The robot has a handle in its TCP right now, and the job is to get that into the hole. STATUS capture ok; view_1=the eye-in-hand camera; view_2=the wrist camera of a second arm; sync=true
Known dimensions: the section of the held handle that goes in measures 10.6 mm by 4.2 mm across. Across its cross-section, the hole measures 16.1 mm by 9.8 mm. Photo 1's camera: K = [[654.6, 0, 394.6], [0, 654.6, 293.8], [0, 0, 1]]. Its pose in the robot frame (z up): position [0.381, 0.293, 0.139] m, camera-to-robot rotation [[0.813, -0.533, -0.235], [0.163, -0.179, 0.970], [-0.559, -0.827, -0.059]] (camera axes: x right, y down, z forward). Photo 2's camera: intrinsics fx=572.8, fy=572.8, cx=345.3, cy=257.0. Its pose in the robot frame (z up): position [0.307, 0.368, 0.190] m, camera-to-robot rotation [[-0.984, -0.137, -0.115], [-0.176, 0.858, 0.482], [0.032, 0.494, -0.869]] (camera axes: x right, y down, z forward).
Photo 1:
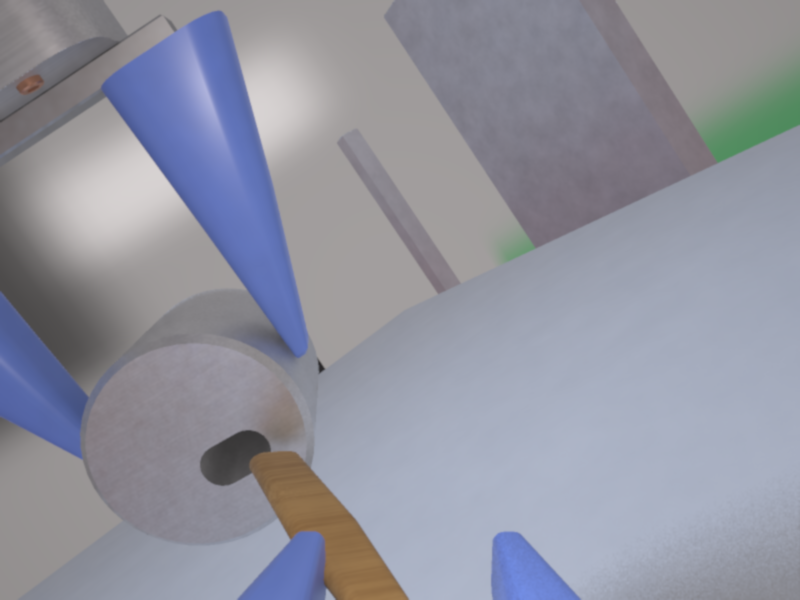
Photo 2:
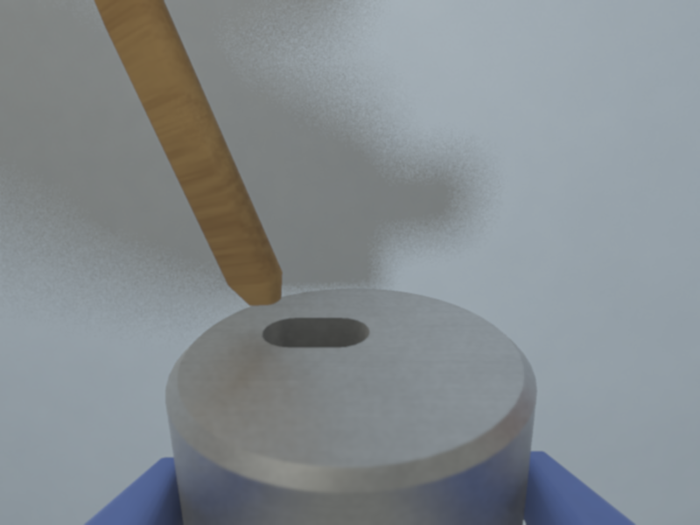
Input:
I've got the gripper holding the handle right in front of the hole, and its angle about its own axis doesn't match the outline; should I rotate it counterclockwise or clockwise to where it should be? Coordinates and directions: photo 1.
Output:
Rotate it 31° counterclockwise.
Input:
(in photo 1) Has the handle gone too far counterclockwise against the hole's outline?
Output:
No
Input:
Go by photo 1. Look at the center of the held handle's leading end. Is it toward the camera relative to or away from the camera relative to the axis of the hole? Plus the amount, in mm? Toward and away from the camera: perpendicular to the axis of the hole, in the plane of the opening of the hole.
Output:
Toward, 4 mm
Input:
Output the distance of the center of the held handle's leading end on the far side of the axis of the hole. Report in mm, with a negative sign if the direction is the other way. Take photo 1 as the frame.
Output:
-4
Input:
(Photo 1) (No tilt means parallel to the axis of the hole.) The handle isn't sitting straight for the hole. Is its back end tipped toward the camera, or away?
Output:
Toward
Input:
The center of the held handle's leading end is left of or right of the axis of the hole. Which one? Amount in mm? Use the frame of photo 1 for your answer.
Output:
Right, 7 mm
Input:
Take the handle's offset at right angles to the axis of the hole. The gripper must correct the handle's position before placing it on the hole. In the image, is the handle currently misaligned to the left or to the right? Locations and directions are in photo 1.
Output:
To the right
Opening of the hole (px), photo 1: (235, 458)
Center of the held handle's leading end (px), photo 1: (271, 457)
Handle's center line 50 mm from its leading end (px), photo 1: (338, 550)
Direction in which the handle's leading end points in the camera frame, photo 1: [-0.36, -0.03, 0.93]
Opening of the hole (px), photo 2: (316, 331)
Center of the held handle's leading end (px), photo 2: (264, 301)
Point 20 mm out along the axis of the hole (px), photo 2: (310, 202)
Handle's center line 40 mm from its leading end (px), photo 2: (144, 38)
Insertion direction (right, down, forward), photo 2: [0.02, 0.94, 0.34]
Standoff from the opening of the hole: 4 mm
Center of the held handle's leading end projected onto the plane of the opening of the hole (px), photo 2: (266, 324)
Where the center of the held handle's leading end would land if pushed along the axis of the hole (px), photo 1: (273, 449)
